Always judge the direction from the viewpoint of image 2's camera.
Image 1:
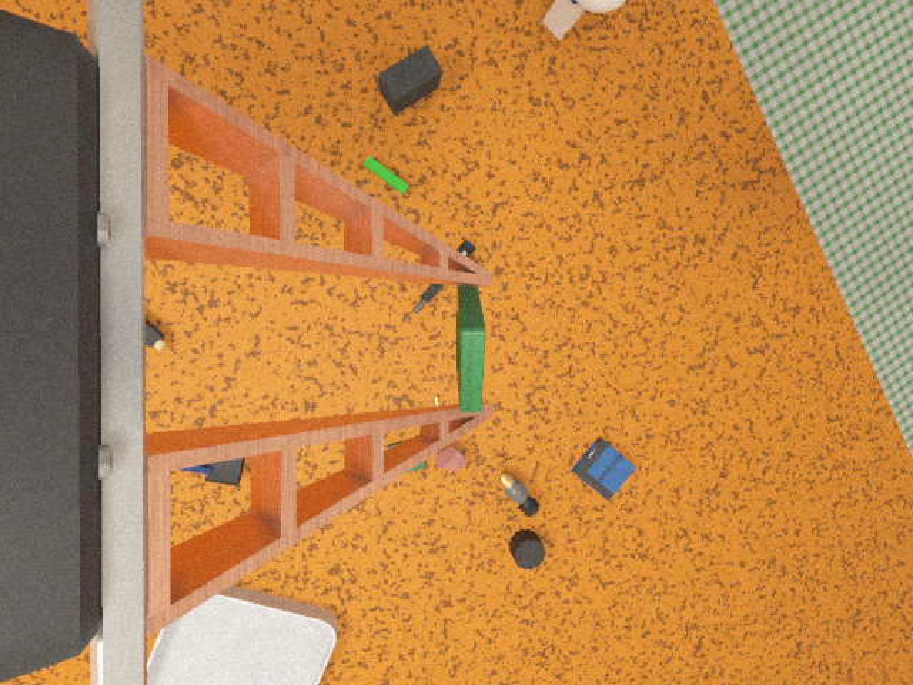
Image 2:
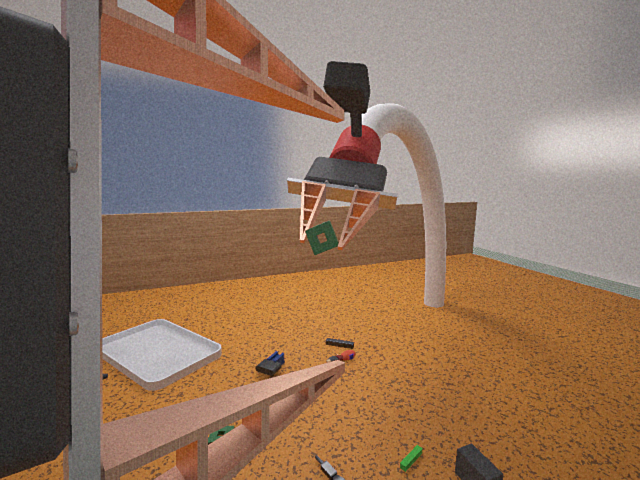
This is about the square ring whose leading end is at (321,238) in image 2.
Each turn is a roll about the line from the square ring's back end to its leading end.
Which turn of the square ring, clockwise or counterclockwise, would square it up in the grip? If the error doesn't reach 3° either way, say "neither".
clockwise
